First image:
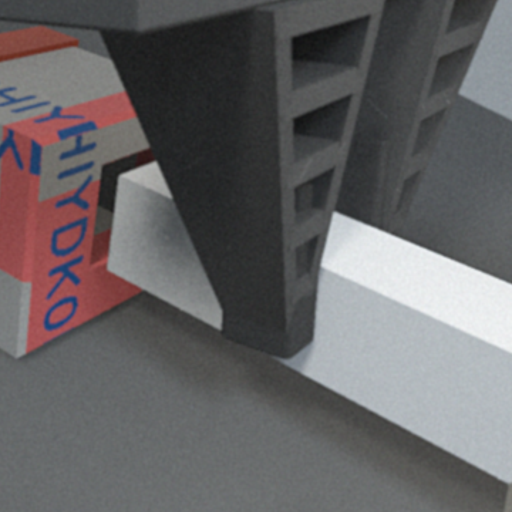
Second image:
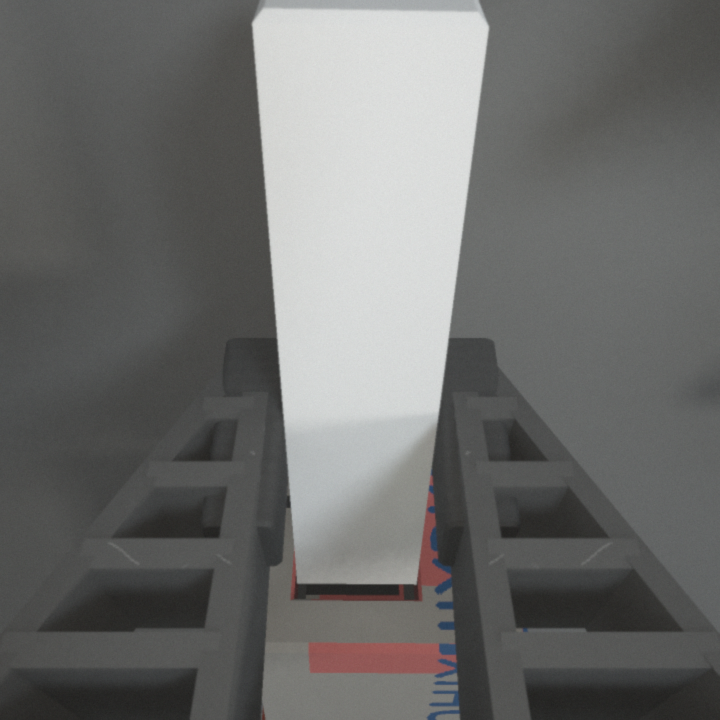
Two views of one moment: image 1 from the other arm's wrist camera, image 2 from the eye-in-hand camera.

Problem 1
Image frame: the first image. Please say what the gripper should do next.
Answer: It's lined up and straight, so slide it straight in.
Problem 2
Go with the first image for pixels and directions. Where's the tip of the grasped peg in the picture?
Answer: (143,207)
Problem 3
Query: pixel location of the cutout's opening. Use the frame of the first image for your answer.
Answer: (132,203)
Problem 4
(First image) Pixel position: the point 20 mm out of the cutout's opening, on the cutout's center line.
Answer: (212,241)
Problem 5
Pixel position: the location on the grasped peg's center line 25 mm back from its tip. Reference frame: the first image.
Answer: (246,256)
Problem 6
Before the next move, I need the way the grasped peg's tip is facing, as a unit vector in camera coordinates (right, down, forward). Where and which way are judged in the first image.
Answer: [-0.75, -0.39, 0.54]
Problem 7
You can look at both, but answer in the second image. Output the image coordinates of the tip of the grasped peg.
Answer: (356,535)
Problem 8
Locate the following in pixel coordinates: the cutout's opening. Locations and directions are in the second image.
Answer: (356,543)
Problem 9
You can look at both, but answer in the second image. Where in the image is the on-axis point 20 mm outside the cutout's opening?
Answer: (358,476)
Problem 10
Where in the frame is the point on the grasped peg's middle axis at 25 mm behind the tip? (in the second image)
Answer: (358,447)
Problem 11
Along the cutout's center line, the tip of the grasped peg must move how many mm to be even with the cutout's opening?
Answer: 3 mm
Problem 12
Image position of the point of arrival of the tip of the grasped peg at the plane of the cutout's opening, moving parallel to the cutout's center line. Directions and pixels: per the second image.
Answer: (356,544)
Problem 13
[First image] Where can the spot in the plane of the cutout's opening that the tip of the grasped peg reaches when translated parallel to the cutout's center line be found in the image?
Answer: (132,203)
